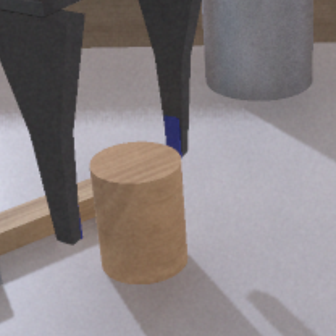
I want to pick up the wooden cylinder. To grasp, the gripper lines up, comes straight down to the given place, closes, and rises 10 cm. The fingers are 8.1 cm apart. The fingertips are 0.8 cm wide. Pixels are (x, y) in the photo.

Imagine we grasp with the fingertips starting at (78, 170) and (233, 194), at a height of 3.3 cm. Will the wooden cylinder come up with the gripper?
No
